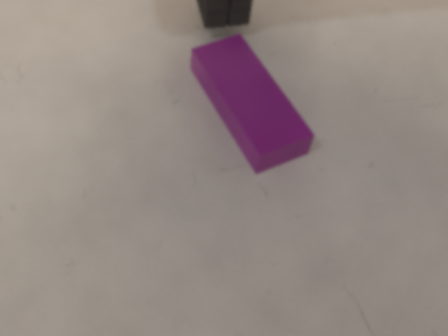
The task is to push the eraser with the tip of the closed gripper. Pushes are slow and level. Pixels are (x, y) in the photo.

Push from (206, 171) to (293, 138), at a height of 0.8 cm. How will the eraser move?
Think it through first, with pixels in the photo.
In the photo, it goes mostly right.
The center of mass is at (247, 99).
The push's line passes below the center of mass.
Pushing right, below the center of mass, turns it counterclockwise.
Answer: It slides, and turns counterclockwise by about 45° (seen from above).
